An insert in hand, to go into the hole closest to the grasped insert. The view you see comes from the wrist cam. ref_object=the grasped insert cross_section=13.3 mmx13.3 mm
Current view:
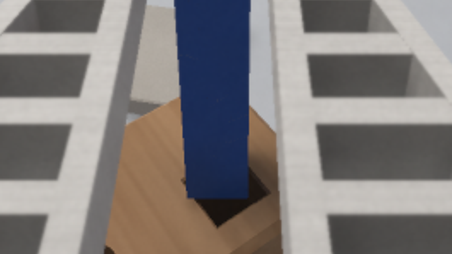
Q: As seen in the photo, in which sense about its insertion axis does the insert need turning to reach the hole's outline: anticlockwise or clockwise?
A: anticlockwise

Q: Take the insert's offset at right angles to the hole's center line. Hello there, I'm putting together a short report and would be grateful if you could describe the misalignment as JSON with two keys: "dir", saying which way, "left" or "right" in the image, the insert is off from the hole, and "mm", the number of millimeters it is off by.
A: {"dir": "left", "mm": 1.6}

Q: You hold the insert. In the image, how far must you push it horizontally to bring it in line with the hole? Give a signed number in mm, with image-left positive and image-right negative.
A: -1.6 mm

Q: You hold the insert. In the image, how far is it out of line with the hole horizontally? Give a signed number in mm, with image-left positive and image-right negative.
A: +1.6 mm

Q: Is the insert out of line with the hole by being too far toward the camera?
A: No
